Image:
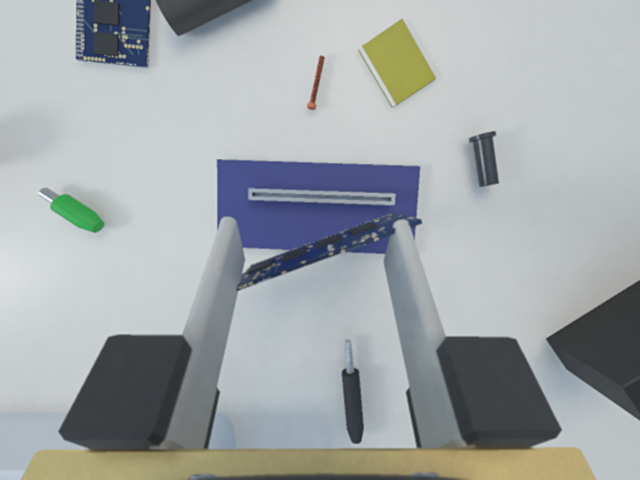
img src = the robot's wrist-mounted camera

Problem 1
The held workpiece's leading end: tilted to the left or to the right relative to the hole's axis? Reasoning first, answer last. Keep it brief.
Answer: Leading end at (321, 240)
30 mm back along its center line: (323, 253)
If it were straight, that would be at (318, 251)
The difference has a component of 5.3 px to the right
At about 2.92 px/mm, that's 5.3 / 2.92 = 1.8 mm
Its back end leans asin(1.8 / 30) = 3° that way, so its leading end points to the left
=> left
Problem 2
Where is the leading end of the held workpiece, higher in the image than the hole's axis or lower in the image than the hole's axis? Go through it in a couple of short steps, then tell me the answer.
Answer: Leading end at (321, 240), hole at (321, 196)
Gap along the axis ≈ 12.2 mm
Pushed straight in, it lands at (322, 237)
Its miss has a component of 40.6 px toward the bottom of the picture
Scale that way ≈ 2.08 px/mm
Offset = 40.6 / 2.08 = 19.5 mm
=> lower
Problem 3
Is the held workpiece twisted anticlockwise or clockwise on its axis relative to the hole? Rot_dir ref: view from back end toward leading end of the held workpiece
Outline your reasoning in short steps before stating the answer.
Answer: Across its leading end, its midline runs from (254, 265) to (389, 215)
Matched to the hole, that would run from (248, 238) to (392, 242)
So it's rolled about 22° anticlockwise
=> anticlockwise
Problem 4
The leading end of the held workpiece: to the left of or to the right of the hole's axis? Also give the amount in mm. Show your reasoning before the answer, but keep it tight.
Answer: Leading end at (321, 240), hole at (321, 196)
Gap along the axis ≈ 12.2 mm
Pushed straight in, it lands at (322, 237)
Its miss has a component of 1.0 px to the right
Scale that way ≈ 2.07 px/mm
Offset = 1.0 / 2.07 = 0.5 mm
=> 0.5 mm right
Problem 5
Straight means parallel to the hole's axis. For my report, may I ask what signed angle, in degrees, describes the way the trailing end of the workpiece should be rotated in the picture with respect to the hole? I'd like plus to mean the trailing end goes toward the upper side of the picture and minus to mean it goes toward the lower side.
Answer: +2°
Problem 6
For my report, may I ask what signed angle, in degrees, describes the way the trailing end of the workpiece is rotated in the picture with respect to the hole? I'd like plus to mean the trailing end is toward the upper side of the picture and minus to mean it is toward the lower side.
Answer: -2°
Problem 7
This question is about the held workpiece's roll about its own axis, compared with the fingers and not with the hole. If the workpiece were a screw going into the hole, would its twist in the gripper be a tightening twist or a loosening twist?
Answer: It would be a loosening twist of 21 degrees.
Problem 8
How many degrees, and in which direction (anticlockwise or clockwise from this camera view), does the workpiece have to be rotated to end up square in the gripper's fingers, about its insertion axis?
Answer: 21°, clockwise
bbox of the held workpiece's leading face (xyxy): [253, 213, 389, 266]
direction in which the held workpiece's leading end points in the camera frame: [-0.02, -0.15, 0.99]
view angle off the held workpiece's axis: 9°
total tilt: 4°
